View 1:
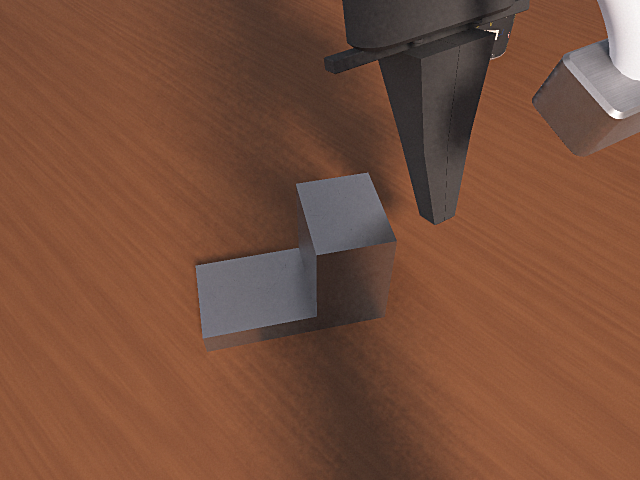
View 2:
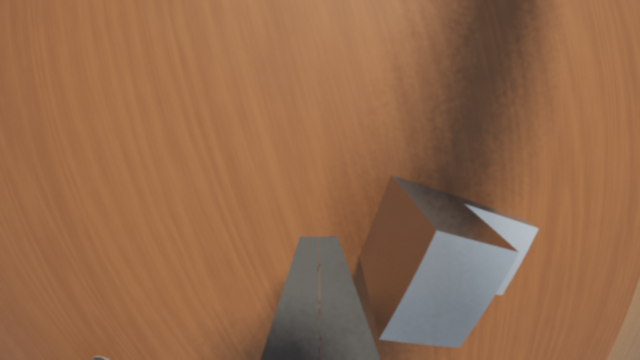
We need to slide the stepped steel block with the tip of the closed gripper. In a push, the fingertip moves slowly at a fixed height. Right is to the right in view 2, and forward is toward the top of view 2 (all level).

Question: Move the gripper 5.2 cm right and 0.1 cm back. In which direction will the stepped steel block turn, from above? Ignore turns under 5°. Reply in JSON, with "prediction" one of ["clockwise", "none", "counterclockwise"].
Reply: {"prediction": "clockwise"}

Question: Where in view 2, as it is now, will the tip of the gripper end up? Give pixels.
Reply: [441, 245]

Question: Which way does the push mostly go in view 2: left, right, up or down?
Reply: right

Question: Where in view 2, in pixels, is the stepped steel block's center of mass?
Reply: [442, 254]
